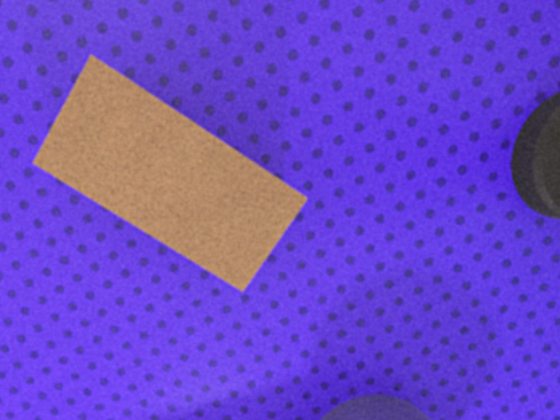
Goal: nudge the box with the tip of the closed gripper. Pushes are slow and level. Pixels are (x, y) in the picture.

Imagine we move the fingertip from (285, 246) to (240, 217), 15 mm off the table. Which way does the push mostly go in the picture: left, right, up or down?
left

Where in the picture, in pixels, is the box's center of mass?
(173, 178)

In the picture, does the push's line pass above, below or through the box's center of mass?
Through it

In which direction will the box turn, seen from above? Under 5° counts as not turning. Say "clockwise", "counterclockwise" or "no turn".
no turn
